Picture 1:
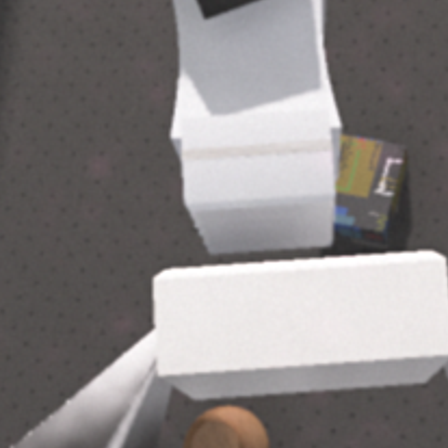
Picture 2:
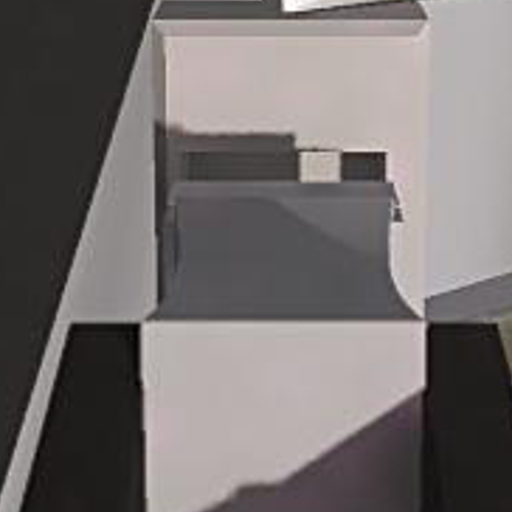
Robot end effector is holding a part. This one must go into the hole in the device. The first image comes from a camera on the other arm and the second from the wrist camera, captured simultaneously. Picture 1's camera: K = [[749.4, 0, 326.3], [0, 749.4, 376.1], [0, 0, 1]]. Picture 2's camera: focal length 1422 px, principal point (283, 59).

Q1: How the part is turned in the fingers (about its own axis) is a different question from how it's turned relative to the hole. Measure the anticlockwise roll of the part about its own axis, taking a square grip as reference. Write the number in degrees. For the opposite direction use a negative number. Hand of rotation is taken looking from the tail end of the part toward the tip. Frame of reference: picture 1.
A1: 0
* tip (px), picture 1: (266, 230)
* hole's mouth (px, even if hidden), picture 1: (269, 289)
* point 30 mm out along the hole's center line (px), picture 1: (260, 138)
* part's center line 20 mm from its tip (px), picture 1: (259, 130)
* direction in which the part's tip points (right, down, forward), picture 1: [0.07, 0.99, -0.14]
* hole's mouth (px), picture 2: (283, 250)
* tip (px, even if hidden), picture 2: (283, 281)
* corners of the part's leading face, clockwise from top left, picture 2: (180, 183), (386, 183), (383, 376), (183, 376)
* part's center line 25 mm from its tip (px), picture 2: (283, 366)
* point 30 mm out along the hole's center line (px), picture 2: (283, 341)
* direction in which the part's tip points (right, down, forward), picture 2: [0.00, -0.20, 0.98]
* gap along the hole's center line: 1.16 cm
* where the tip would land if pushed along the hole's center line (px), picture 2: (283, 250)
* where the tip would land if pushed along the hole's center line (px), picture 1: (269, 289)
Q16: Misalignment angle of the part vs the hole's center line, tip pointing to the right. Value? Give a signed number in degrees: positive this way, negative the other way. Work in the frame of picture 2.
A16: 0
